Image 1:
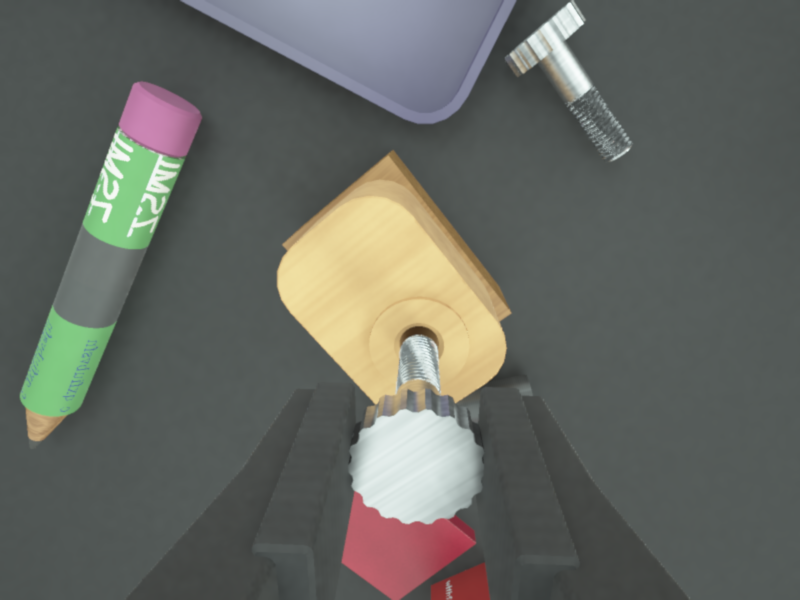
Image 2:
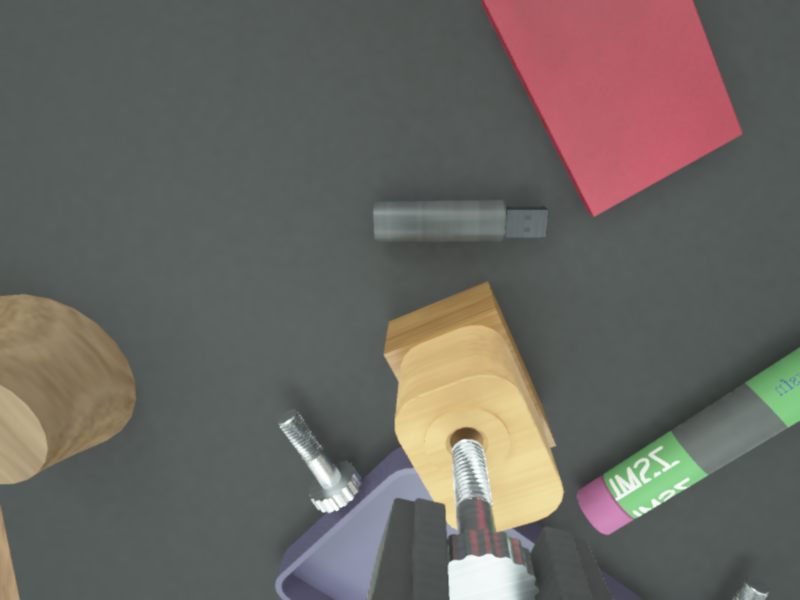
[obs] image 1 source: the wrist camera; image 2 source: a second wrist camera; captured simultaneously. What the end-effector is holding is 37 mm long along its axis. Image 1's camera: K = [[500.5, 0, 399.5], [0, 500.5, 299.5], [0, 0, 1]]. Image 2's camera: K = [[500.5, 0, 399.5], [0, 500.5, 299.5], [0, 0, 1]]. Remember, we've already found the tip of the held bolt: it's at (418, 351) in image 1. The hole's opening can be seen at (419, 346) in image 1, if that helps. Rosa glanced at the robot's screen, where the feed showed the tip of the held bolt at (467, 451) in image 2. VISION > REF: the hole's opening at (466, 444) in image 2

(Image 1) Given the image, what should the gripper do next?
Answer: It's lined up and straight, so slide it straight in.
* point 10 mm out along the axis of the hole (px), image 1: (418, 368)
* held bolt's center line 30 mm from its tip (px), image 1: (417, 439)
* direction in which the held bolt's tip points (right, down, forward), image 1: [0.04, -0.34, 0.94]
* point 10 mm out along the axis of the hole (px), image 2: (469, 473)
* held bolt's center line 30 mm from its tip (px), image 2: (479, 559)
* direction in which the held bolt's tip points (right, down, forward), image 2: [0.05, -0.40, 0.91]
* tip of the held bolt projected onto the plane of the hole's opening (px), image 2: (466, 444)
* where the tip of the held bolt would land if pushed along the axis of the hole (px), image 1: (419, 346)
